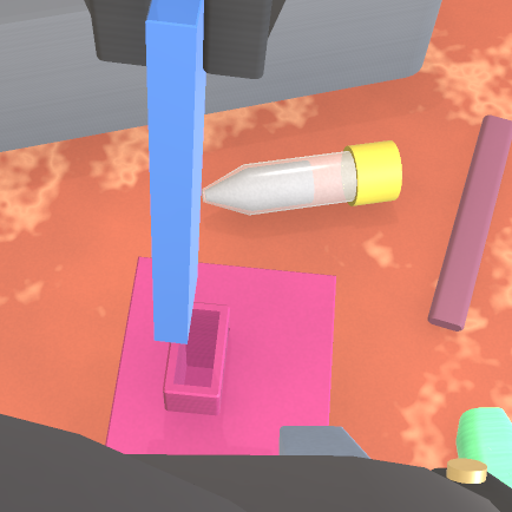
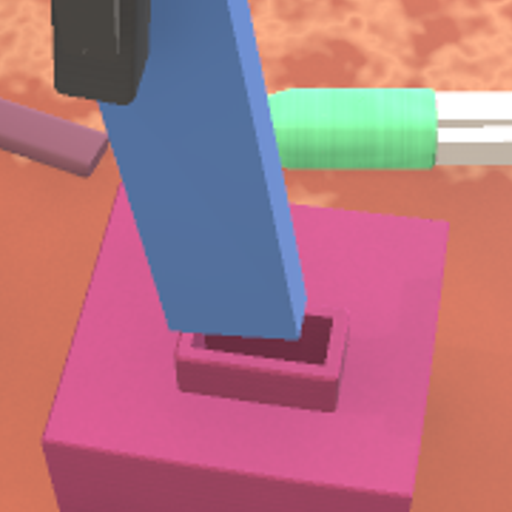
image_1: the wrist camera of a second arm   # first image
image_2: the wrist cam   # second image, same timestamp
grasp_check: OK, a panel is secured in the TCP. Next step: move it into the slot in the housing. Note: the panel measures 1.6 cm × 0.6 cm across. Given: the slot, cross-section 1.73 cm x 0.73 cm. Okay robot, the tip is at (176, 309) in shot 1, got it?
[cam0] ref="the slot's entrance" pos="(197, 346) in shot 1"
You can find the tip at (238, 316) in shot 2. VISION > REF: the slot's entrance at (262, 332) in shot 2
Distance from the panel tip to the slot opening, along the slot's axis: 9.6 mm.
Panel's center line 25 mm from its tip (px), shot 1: (177, 208)
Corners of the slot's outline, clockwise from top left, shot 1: (184, 307), (220, 311), (211, 387), (173, 383)
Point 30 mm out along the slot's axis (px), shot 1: (195, 254)
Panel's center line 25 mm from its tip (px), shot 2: (204, 183)
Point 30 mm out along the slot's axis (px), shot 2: (259, 189)
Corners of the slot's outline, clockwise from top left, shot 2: (202, 300), (333, 317), (324, 365), (190, 347)
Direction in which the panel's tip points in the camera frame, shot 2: [0.24, 0.75, 0.62]
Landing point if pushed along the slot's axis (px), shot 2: (240, 357)
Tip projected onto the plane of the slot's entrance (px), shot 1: (178, 335)
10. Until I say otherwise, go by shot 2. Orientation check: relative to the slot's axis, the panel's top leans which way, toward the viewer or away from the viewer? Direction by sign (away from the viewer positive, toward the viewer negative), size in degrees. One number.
3
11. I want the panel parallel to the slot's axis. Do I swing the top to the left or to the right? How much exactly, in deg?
7° right
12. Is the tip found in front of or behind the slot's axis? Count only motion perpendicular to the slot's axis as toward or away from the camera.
In front
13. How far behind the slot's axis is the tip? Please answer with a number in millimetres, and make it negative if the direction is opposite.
-3.5
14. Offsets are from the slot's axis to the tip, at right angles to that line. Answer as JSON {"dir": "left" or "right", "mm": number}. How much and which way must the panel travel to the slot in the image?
{"dir": "right", "mm": 2.9}
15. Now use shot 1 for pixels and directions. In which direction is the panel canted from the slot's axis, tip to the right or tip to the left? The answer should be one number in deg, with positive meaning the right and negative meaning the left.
-3
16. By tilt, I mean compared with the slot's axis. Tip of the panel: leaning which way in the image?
Left
